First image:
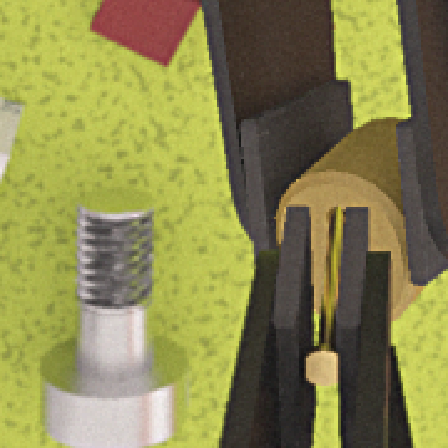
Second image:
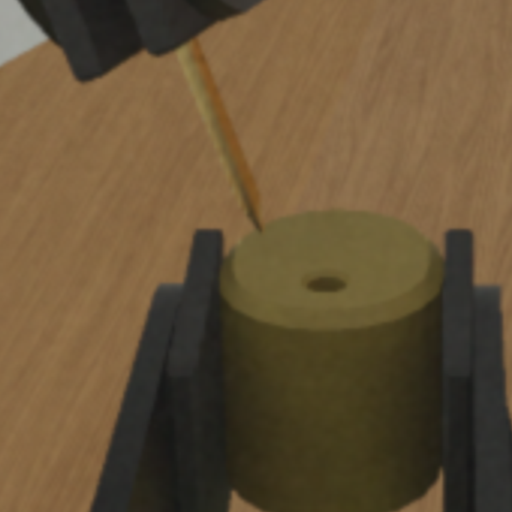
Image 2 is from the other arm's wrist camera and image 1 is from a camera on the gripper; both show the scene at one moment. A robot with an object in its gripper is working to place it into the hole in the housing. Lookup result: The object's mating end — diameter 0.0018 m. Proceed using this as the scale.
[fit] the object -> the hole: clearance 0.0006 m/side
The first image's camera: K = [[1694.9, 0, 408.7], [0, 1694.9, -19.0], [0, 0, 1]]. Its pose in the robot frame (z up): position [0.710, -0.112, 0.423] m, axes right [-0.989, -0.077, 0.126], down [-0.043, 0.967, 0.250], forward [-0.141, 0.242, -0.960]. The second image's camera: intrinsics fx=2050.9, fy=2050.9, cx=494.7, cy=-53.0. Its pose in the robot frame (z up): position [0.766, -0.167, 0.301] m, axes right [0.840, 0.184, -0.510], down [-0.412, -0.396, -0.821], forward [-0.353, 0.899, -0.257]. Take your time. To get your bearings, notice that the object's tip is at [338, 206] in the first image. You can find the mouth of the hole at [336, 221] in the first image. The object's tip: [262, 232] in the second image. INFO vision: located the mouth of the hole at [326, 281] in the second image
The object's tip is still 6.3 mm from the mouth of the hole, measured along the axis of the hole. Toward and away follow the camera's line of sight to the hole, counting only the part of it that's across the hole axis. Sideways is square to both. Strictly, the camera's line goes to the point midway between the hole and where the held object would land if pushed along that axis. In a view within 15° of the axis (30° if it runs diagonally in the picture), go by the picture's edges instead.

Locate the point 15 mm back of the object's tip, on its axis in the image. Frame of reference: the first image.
[331, 291]
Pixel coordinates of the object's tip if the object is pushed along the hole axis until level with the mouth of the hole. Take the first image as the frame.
[363, 182]
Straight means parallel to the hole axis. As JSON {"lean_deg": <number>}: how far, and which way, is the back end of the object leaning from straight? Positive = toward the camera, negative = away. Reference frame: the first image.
{"lean_deg": 10}
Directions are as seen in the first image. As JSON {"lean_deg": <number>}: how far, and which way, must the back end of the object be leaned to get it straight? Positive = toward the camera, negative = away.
{"lean_deg": -10}
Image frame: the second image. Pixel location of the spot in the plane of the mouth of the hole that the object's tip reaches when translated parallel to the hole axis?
[264, 311]
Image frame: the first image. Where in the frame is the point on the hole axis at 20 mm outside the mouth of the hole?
[250, 305]
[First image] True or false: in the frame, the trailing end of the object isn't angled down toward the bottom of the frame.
False
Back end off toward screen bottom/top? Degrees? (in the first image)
Toward screen bottom, 22°
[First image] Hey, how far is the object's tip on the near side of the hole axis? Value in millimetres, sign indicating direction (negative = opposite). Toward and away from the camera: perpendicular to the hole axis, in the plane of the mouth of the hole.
6
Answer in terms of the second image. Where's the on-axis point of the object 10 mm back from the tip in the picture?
[211, 105]
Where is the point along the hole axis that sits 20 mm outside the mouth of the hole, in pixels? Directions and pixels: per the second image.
[321, 31]
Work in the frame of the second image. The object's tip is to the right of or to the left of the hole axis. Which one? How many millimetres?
5 mm left
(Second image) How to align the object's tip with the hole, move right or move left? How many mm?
5 mm right
